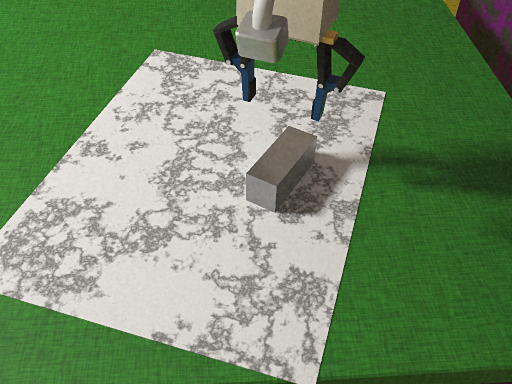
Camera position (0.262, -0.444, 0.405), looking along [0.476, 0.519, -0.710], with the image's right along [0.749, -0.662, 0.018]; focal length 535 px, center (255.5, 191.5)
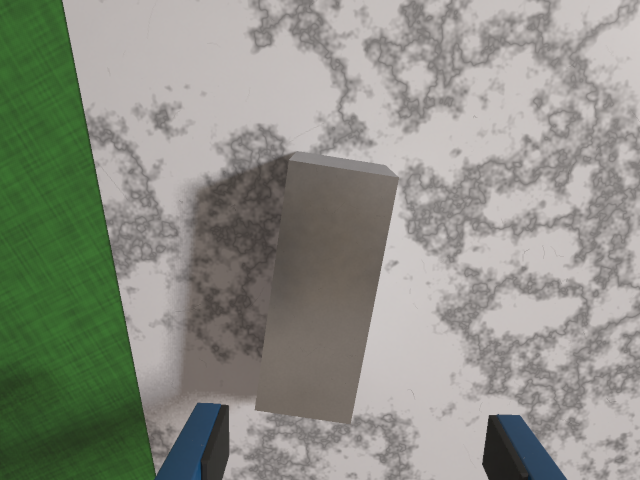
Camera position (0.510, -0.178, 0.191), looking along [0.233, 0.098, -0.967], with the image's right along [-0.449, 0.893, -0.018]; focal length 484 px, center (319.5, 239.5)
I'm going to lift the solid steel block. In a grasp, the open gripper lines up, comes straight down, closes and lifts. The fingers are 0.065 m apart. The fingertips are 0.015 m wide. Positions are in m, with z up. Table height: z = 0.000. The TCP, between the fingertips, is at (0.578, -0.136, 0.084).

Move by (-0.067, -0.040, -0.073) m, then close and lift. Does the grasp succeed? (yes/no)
no

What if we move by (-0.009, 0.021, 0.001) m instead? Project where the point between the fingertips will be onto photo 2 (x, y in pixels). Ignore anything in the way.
(445, 442)

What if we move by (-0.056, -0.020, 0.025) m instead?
(414, 234)

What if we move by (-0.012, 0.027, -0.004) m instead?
(467, 428)

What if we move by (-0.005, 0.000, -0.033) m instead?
(357, 355)

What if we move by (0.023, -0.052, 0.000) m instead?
(135, 423)

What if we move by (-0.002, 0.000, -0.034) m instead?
(353, 362)

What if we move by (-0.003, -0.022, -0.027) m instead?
(291, 341)
